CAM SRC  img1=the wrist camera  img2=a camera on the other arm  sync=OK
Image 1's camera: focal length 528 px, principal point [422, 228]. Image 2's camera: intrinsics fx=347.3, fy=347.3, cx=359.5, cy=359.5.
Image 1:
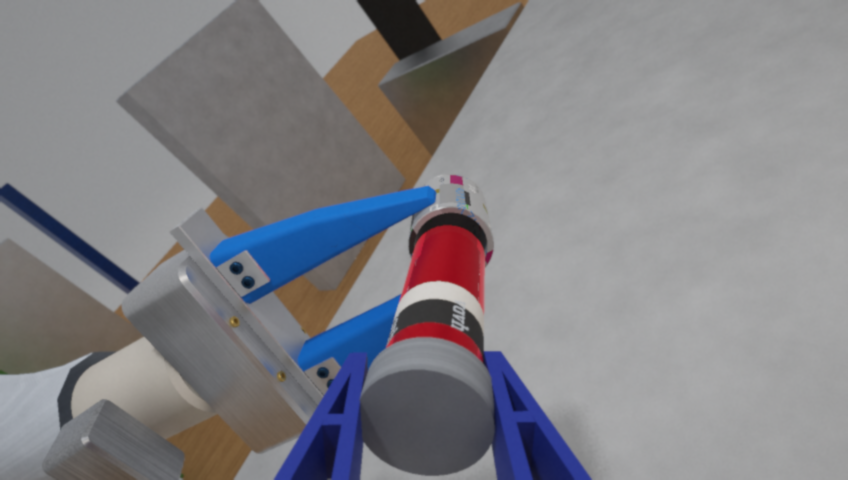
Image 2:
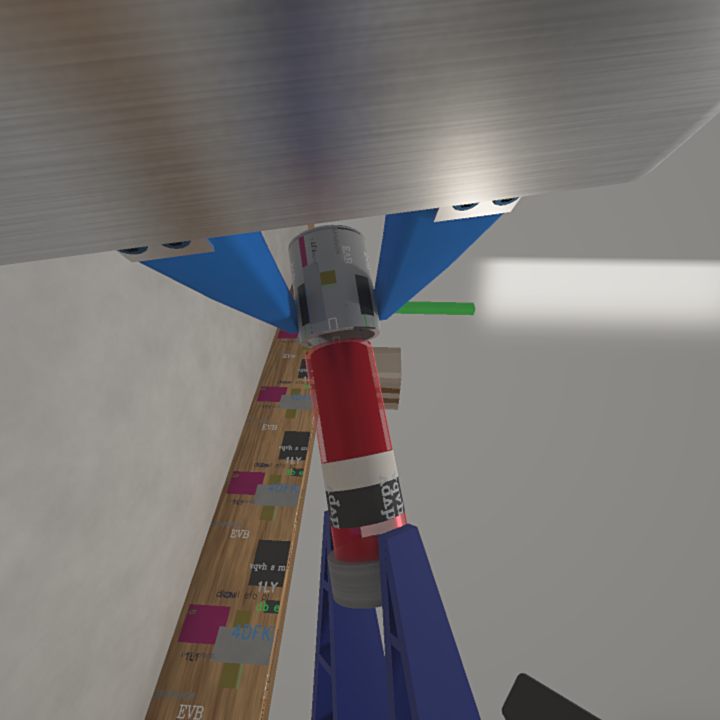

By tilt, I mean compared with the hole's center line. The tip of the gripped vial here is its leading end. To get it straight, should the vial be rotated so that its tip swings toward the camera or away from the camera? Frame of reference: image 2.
Toward the camera
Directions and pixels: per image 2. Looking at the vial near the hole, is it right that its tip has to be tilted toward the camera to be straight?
Yes
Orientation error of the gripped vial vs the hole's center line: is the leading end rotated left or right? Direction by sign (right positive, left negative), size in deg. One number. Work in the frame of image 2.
-1
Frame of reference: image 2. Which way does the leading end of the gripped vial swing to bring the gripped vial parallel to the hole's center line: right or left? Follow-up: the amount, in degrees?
1° right
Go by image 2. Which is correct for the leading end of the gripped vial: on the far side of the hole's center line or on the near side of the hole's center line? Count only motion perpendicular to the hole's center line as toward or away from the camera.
near side
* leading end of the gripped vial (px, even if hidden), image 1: [449, 256]
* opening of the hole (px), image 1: [450, 246]
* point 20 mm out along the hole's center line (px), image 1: [451, 269]
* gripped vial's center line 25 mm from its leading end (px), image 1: [444, 288]
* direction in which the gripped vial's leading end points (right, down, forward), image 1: [0.11, -0.41, 0.91]
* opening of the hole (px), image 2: [341, 339]
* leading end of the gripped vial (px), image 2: [338, 348]
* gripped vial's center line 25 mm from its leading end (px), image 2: [348, 406]
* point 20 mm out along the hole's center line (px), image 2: [348, 384]
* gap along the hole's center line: 4 mm
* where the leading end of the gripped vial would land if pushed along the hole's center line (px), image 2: [336, 338]
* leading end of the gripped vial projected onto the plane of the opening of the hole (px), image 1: [449, 252]
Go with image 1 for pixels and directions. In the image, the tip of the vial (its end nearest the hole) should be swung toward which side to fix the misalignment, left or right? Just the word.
left
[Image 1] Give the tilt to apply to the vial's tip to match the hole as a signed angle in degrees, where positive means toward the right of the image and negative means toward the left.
-5°
